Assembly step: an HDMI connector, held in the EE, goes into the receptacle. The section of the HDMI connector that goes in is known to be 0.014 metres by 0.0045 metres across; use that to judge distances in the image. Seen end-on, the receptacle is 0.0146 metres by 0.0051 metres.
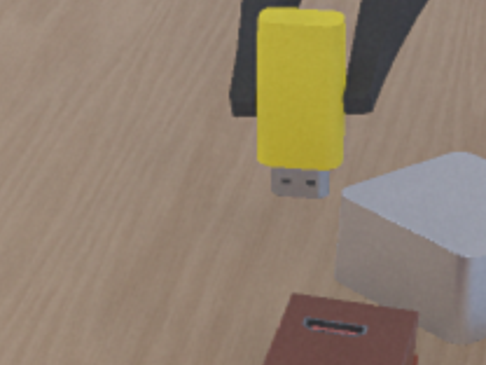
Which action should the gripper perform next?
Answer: Tilt the HDMI connector's tail end 4 degrees right, pivoting on its tip. Move the HDMI connector 11 mm right and 1 mm closer to the camera. Then guide it straight in.

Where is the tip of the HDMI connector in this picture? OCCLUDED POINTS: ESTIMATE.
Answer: (299, 194)

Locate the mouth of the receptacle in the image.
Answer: (334, 327)

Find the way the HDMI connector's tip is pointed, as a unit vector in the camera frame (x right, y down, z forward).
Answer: [0.01, 0.83, 0.55]

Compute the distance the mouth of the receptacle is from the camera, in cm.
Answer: 50.2 cm

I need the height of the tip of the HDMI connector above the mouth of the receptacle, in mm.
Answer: 35 mm

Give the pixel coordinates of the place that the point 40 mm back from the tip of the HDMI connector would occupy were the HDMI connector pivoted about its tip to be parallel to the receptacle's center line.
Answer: (312, 36)

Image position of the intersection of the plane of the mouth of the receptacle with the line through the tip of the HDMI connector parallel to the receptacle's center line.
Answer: (289, 321)
